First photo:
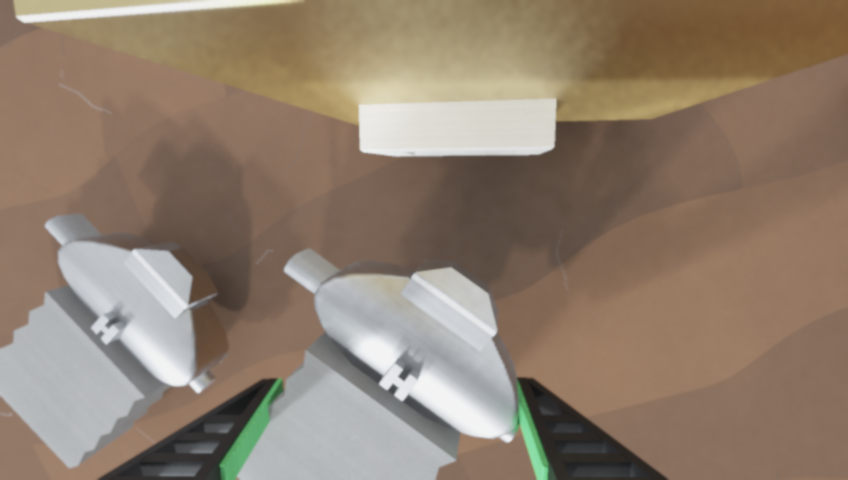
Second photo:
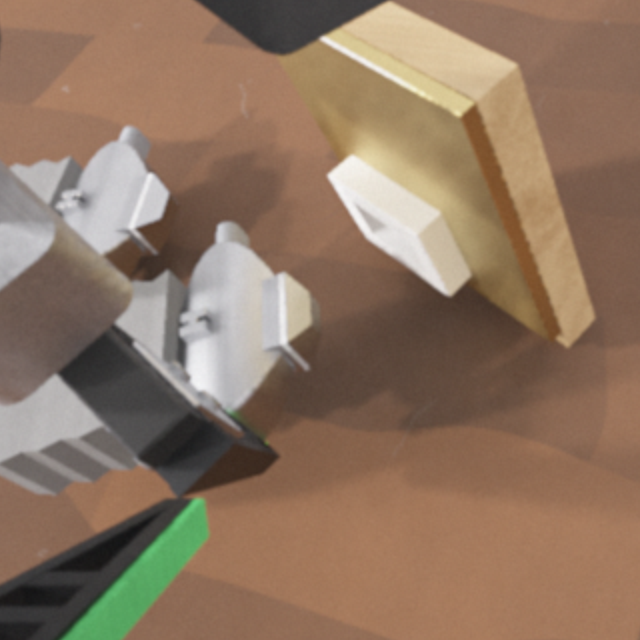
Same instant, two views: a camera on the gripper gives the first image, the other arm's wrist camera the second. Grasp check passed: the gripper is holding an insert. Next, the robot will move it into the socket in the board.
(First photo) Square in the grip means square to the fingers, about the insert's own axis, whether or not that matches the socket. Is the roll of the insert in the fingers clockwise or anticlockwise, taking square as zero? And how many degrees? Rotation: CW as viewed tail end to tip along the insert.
anticlockwise, 11°

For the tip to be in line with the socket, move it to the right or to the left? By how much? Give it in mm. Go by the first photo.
left, 2.5 mm

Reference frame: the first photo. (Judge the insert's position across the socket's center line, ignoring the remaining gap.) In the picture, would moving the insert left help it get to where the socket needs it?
Yes

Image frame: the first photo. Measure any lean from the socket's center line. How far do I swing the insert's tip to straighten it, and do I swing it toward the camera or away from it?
4°, away from the camera

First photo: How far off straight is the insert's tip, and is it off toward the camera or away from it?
4°, toward the camera

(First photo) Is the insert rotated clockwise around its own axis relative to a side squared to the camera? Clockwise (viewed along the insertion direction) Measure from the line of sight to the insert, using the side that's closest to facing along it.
yes

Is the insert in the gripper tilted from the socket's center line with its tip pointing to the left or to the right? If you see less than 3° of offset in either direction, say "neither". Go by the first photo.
right

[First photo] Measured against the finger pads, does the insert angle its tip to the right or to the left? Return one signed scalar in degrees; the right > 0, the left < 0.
34
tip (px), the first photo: [470, 277]
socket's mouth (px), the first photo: [460, 153]
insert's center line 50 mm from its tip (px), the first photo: [356, 429]
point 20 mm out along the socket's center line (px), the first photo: [459, 245]
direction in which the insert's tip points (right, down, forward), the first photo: [0.55, -0.79, -0.25]
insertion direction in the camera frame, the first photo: [-0.01, -0.98, -0.17]
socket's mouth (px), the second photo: [389, 236]
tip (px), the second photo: [315, 314]
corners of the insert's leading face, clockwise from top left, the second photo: [309, 292], [319, 305], [321, 336], [311, 324]
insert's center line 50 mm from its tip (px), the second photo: [120, 377]
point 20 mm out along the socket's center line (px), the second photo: [331, 289]
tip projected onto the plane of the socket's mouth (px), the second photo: [395, 241]
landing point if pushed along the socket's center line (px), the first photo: [472, 152]
